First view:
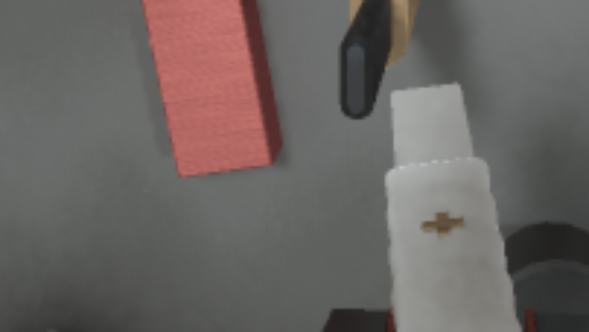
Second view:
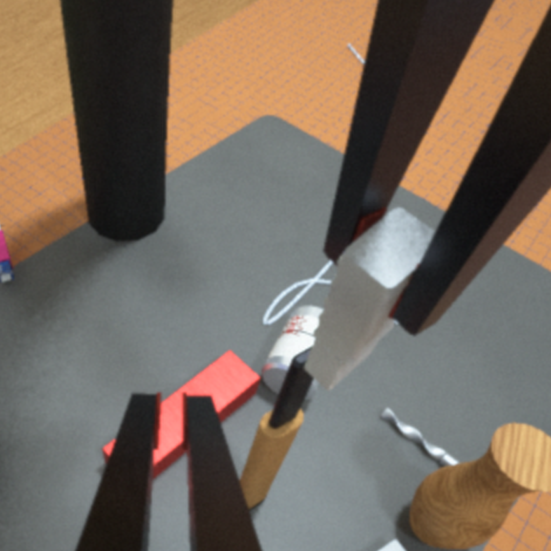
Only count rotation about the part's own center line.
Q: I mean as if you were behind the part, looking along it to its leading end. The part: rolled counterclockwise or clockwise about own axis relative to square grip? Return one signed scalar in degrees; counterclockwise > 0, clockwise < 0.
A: 6.6
